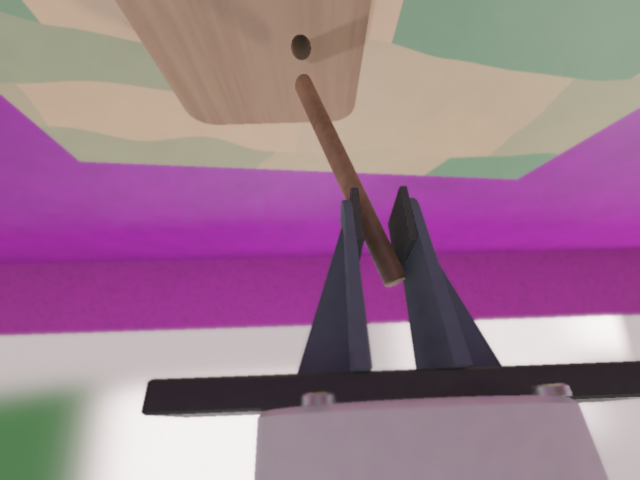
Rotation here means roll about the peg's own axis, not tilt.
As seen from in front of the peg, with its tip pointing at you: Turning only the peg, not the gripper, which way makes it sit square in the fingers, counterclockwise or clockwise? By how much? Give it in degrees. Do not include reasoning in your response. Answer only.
counterclockwise, 6°
